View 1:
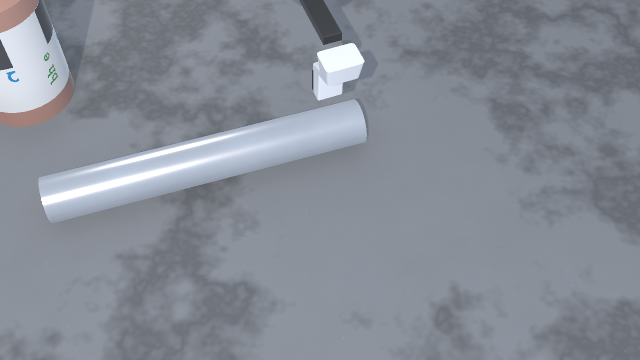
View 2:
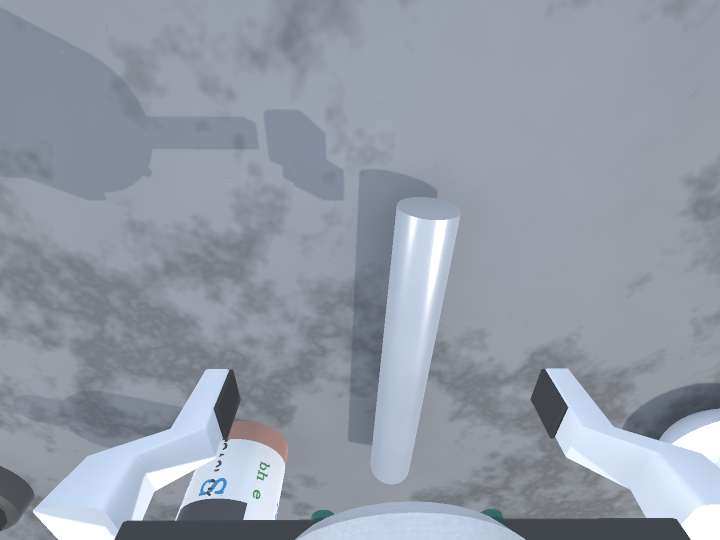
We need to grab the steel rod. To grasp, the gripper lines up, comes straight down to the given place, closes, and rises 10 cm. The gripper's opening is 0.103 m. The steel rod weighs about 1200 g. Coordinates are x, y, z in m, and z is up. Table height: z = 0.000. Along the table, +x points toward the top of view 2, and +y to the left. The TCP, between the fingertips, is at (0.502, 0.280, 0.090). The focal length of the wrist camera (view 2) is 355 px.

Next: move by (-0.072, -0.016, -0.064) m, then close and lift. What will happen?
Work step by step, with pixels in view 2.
Open fingertips: (316, 382) and (486, 382)
Their height above the table: 0.026 m
Way in: clear.
The fingers overlap it by 0.004 m from their tips.
They meet a corner or a slope.
That's too steep for friction to hold.
Answer: It slips out of the fingers as they lift.

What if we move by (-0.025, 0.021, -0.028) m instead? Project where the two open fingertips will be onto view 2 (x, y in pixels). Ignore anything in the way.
(217, 374) and (447, 373)

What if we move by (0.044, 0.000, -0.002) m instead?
(212, 273) and (570, 273)
